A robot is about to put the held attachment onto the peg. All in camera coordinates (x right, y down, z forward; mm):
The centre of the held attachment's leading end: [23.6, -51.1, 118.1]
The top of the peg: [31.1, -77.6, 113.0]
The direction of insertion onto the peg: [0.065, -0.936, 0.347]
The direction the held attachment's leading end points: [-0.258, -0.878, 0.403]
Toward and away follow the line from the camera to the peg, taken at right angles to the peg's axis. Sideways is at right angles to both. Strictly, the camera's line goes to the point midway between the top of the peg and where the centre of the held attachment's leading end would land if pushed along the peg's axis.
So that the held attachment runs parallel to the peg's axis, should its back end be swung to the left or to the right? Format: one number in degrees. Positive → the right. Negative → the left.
-19.2
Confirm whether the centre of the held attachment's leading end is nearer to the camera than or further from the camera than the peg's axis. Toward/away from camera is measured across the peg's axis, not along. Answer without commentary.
further
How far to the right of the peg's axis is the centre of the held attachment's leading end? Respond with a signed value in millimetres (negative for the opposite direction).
-9
